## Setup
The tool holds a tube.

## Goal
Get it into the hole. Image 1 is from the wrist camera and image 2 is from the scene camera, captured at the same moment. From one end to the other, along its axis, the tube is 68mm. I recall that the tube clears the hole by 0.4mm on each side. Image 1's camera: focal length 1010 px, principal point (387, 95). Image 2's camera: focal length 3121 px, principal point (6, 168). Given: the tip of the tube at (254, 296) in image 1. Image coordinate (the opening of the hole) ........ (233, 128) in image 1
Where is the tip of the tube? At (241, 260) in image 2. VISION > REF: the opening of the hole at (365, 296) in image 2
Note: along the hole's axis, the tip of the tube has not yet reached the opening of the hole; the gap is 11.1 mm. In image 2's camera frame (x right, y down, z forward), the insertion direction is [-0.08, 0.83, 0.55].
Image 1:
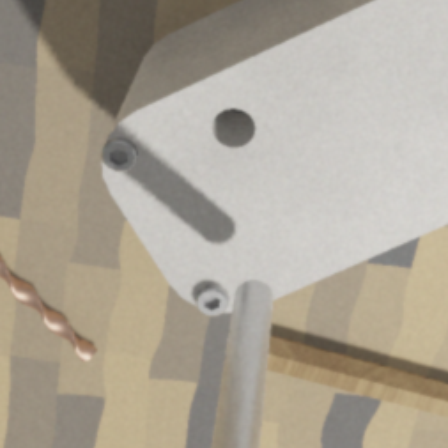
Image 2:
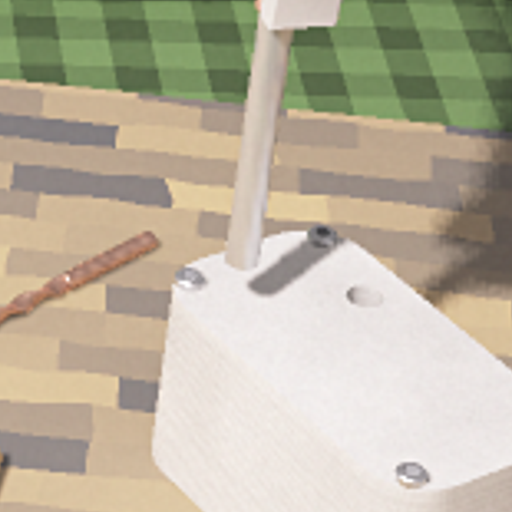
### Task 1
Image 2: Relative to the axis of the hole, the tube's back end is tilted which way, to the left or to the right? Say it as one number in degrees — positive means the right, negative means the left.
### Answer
0
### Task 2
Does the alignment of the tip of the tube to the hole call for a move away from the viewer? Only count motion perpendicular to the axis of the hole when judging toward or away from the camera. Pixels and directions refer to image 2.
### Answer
yes
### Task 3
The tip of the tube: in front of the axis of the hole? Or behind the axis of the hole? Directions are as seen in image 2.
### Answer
in front
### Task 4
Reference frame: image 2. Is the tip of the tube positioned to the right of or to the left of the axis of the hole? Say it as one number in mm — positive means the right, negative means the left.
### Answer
-24
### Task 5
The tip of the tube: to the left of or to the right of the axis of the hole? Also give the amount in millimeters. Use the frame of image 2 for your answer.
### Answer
24 mm left
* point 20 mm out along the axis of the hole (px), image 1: (224, 181)
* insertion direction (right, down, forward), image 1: [-0.07, -0.38, 0.92]
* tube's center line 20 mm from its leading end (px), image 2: (254, 171)
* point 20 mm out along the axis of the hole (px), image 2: (380, 211)
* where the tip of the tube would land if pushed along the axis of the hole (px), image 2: (234, 308)
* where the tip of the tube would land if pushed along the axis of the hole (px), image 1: (257, 261)
